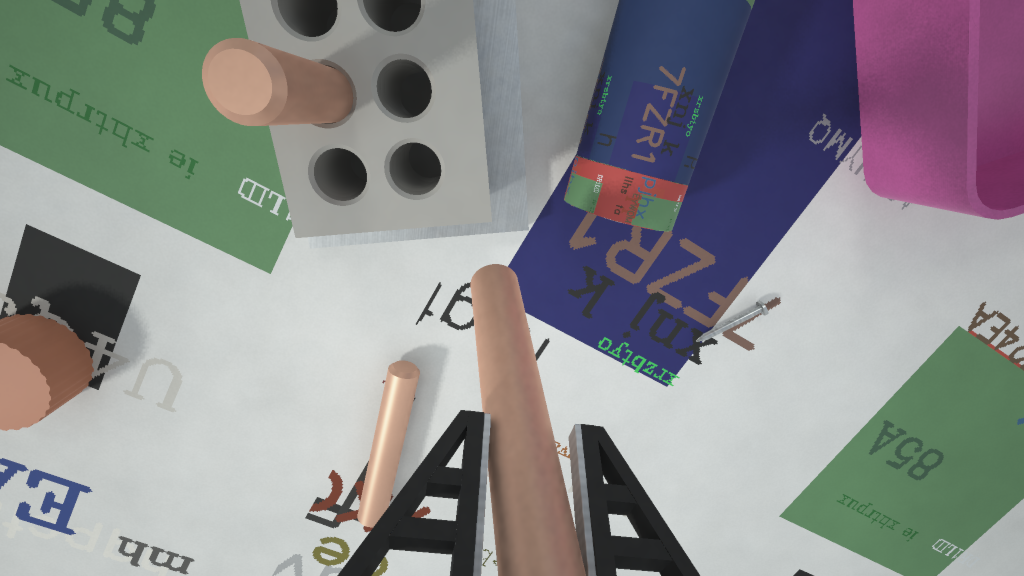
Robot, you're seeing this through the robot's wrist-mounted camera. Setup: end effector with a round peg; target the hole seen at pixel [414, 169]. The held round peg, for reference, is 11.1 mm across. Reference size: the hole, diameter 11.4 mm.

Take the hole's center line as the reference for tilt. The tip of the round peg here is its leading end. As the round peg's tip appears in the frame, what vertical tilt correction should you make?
Tip tilted down

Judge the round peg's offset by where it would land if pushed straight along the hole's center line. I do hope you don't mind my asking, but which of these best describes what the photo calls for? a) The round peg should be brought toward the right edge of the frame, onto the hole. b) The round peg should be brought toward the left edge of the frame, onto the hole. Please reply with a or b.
b

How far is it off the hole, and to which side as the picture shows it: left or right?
16.8 mm to the right

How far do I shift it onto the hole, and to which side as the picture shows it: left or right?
16.8 mm to the left

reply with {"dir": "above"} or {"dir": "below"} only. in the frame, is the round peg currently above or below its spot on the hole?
{"dir": "below"}

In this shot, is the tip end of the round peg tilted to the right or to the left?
It's tilted to the left.

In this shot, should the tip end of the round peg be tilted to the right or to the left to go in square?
It should be tilted to the right.
